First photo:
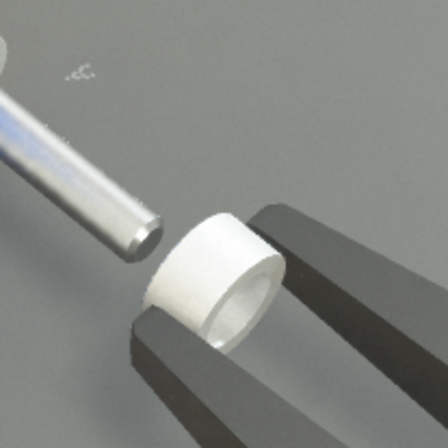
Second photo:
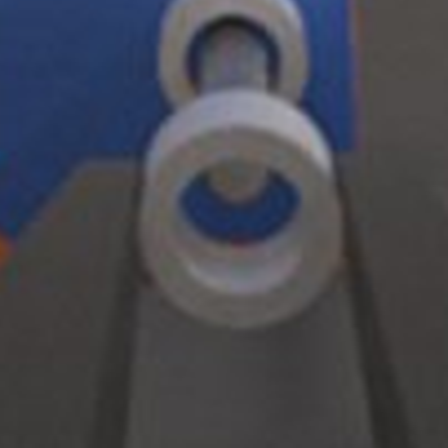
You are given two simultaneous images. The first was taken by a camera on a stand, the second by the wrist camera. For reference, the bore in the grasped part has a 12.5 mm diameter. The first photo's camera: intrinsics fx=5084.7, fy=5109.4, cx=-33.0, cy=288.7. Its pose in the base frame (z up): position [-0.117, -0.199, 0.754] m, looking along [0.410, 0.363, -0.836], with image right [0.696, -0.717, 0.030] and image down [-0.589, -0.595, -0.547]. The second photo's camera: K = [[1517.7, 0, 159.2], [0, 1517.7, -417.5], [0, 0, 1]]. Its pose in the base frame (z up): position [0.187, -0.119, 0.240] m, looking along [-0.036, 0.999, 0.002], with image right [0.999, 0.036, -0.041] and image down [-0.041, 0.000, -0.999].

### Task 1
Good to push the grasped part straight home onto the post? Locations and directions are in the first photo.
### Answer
Yes. It's lined up and straight, so slide it straight on.
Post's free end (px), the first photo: (148, 244)
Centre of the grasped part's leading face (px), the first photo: (186, 267)
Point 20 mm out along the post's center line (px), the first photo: (257, 333)
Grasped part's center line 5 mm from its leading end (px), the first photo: (213, 290)
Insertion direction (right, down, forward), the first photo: [-0.72, -0.59, 0.36]
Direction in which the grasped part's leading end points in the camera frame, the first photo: [-0.72, -0.60, 0.36]
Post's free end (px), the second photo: (237, 172)
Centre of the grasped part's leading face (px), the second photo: (238, 184)
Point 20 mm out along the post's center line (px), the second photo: (240, 259)
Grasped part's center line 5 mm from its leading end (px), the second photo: (239, 205)
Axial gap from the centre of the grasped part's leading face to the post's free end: 7 mm
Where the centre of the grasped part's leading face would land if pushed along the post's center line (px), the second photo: (237, 158)
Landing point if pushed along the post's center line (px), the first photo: (149, 238)
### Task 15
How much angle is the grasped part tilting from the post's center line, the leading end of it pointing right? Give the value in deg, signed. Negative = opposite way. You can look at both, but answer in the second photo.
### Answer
0.0
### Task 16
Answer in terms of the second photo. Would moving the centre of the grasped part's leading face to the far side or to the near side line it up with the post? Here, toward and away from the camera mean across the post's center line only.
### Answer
Far side
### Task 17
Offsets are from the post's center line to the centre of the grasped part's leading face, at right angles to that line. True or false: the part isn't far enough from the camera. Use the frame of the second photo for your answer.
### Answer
True
